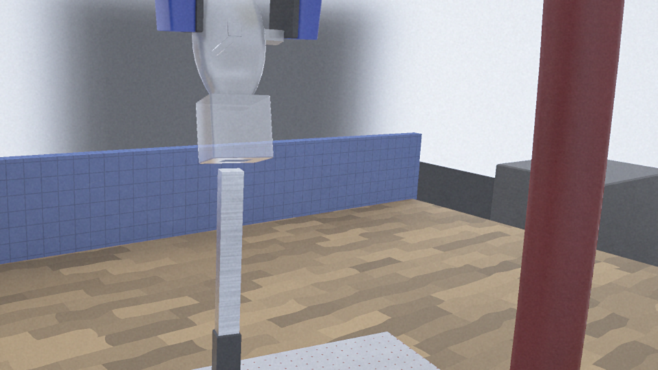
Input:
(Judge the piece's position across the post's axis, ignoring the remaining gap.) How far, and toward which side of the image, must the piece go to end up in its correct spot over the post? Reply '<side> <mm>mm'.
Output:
left 1.5mm
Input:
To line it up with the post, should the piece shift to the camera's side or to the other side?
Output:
the other side
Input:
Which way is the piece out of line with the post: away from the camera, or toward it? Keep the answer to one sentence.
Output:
It is out of line toward the camera.
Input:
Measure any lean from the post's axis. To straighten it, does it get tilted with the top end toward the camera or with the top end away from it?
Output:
Top toward
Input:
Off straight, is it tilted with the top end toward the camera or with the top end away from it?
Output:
Top away
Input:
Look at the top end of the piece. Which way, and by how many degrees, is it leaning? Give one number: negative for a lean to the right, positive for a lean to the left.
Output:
+4°
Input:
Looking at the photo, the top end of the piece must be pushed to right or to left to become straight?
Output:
right
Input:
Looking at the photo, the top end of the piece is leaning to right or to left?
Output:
left
